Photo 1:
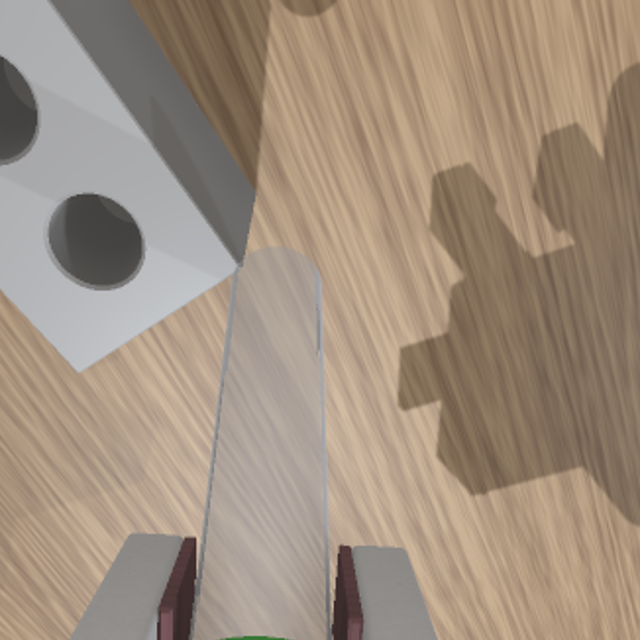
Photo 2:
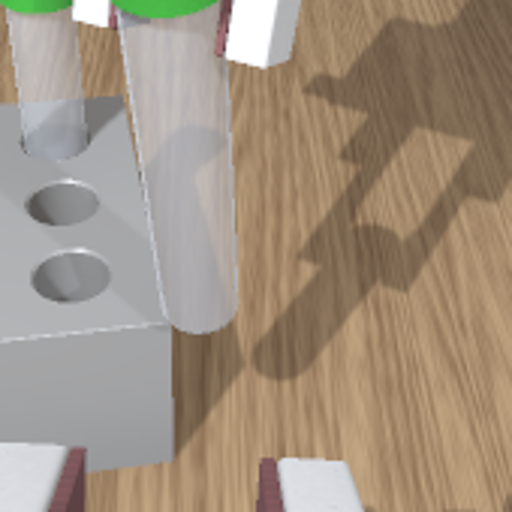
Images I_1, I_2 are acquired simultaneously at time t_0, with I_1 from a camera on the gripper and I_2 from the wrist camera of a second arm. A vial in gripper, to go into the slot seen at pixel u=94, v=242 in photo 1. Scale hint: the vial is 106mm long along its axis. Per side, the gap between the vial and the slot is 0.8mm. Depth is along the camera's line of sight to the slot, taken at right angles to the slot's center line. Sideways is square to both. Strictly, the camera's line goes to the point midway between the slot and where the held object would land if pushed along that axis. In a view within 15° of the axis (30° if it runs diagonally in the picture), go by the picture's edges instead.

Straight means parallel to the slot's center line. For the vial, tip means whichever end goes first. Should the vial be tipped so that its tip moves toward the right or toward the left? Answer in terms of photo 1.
Its tip should move toward the right.
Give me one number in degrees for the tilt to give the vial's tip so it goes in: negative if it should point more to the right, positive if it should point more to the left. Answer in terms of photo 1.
-4°
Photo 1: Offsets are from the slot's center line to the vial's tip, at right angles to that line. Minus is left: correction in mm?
-41.6 mm
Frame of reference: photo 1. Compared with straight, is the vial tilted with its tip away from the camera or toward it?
It's tilted with its tip toward the camera.
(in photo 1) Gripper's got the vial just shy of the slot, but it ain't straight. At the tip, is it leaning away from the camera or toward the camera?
Toward
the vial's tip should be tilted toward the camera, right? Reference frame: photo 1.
no
